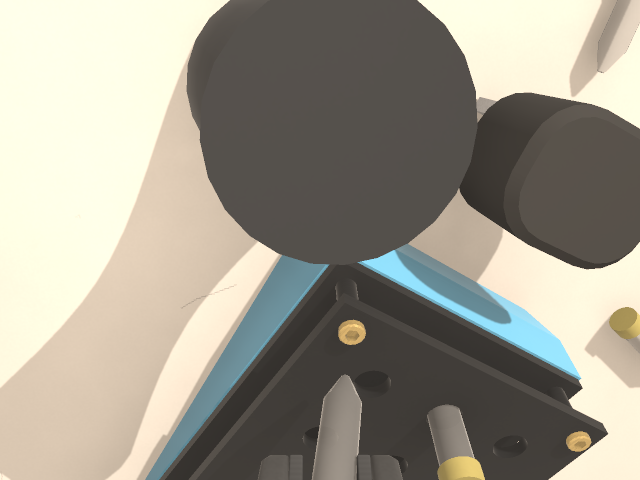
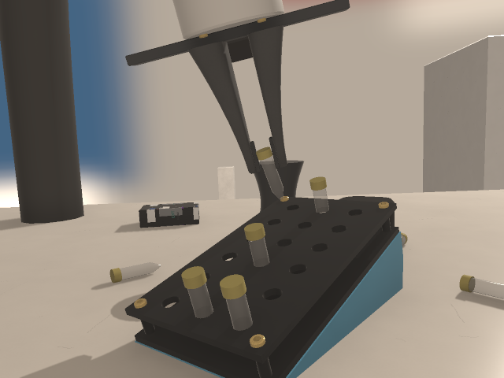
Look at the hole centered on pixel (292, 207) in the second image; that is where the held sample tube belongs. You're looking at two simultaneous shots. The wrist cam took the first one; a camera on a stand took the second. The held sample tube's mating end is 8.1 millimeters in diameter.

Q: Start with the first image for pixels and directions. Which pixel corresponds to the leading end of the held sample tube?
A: (345, 378)

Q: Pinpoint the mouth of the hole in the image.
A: (372, 384)

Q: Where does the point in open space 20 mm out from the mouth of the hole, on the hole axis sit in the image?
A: (383, 457)

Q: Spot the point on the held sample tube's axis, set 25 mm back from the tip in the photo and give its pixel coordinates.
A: (334, 477)

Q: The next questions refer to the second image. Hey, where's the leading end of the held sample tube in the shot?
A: (281, 199)

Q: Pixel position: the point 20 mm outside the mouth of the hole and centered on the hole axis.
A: (287, 178)

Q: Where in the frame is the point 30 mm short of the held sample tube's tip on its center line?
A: (265, 157)

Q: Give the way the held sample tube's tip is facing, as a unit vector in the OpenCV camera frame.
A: [0.35, 0.88, 0.31]

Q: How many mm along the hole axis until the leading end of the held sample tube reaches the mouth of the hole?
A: 4.4 mm

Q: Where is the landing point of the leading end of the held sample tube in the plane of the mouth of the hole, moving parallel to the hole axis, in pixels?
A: (282, 205)

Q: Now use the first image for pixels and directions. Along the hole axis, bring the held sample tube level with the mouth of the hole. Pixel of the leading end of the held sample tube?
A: (343, 363)

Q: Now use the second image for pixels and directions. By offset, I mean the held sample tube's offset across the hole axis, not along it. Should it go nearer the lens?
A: Yes

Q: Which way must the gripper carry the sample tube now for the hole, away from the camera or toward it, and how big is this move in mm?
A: Toward the camera, 7.3 mm.

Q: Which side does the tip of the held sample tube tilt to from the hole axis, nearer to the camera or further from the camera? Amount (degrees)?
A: Nearer, 0.7°

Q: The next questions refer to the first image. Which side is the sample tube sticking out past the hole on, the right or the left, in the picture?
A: left

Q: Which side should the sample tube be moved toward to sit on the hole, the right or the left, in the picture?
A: right
